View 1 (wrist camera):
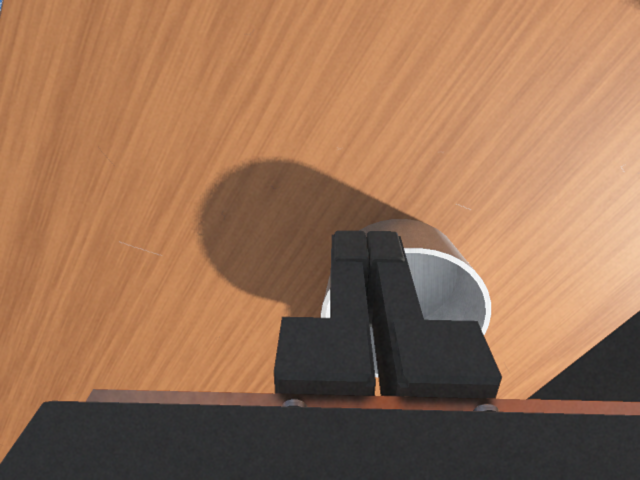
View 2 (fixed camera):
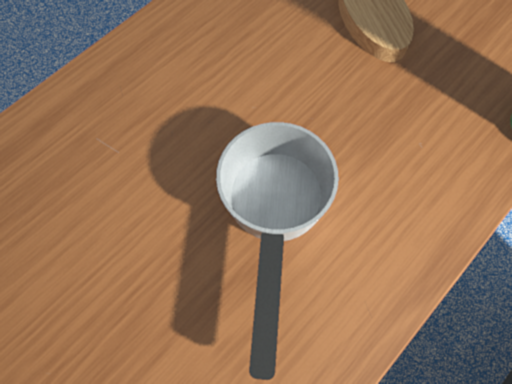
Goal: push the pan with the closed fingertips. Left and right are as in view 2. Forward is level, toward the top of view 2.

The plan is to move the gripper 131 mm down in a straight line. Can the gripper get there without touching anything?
Yes
